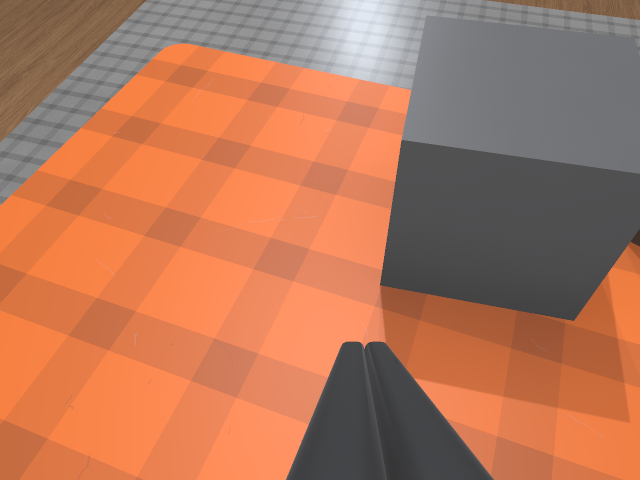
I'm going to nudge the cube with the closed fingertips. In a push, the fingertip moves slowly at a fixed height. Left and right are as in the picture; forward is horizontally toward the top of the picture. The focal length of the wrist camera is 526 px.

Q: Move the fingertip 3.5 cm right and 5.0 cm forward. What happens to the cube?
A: It slides along with almost no turn.
